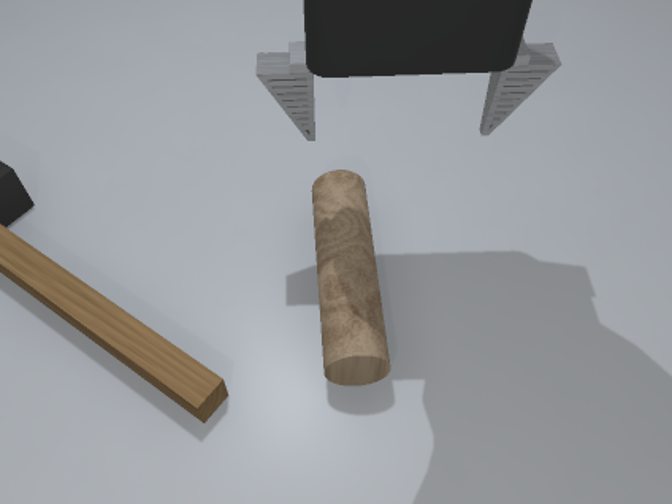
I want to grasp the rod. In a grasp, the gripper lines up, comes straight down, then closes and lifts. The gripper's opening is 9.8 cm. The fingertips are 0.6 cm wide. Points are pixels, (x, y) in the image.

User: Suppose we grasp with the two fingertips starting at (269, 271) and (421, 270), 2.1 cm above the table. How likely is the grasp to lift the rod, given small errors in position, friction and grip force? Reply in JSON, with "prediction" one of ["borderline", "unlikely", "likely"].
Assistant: {"prediction": "likely"}
